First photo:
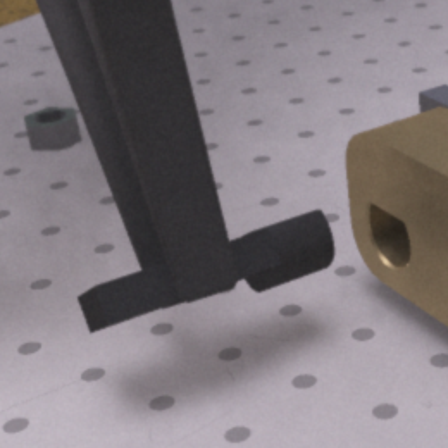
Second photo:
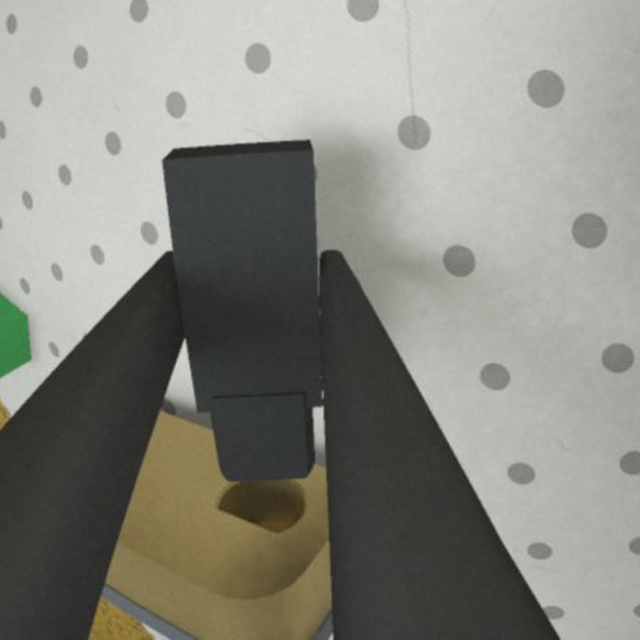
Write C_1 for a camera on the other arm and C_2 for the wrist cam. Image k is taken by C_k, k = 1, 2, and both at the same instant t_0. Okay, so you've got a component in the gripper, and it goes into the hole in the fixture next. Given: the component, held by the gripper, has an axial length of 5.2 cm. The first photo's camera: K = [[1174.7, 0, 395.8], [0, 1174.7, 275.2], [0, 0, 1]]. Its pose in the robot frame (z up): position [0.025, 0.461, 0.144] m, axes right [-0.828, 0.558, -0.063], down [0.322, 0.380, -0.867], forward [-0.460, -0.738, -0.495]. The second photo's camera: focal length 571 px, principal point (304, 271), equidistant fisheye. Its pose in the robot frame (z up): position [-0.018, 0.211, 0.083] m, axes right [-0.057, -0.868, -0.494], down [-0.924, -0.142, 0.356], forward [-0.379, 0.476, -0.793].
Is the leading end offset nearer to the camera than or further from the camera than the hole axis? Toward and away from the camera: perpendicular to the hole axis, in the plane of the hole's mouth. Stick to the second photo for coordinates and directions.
nearer
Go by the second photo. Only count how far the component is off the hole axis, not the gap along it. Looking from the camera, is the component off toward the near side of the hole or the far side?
Near side
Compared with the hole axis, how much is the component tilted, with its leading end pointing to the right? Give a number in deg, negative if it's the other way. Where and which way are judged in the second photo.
-1
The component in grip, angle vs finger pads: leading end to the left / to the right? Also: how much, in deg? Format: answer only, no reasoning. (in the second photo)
right, 2°
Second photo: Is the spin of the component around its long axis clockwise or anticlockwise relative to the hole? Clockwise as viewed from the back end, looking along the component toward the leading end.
anticlockwise
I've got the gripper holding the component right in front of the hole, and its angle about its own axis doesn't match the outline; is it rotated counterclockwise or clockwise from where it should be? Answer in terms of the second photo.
It's rotated 32° counterclockwise from where it should be.
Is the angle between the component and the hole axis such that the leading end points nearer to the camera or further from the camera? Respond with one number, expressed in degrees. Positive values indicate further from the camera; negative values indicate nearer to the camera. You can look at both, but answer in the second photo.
1
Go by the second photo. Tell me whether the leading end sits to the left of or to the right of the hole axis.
right
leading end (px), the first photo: (317, 233)
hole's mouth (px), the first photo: (387, 233)
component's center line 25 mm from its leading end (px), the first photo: (214, 268)
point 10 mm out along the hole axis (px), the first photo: (350, 247)
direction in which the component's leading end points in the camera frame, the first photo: [0.84, -0.32, 0.45]
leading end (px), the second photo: (267, 462)
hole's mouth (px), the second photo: (261, 502)
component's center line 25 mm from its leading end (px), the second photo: (254, 334)
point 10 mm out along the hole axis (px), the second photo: (255, 464)
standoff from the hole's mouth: 15.0 mm
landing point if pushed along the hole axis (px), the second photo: (275, 522)
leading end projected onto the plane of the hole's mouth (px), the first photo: (373, 212)
